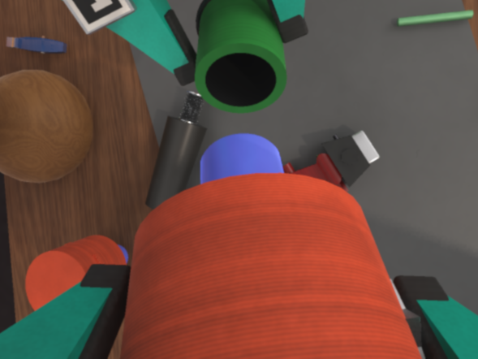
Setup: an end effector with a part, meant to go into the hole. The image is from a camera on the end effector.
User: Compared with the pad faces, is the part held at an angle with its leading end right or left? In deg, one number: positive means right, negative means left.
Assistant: -8
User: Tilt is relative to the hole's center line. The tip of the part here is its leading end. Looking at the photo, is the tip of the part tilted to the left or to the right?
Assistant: To the left.
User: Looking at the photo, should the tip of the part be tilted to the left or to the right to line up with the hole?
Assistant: To the right.
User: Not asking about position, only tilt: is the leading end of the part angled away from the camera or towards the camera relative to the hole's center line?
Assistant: Away
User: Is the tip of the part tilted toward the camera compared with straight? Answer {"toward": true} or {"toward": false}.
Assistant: {"toward": false}
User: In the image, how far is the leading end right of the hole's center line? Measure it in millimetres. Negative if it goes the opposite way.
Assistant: -0.4
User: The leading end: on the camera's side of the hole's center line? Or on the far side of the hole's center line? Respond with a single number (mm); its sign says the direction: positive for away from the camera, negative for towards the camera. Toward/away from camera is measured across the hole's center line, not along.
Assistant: 3.4
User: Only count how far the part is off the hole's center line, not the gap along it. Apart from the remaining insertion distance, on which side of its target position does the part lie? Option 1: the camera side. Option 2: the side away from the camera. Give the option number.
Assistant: 2
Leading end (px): (240, 161)
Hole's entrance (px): (240, 82)
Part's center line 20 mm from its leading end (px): (248, 223)
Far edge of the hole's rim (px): (240, 106)
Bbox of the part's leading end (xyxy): [202, 133, 277, 185]
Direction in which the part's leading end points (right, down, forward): [-0.11, -0.73, 0.67]
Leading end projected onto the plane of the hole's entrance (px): (239, 90)
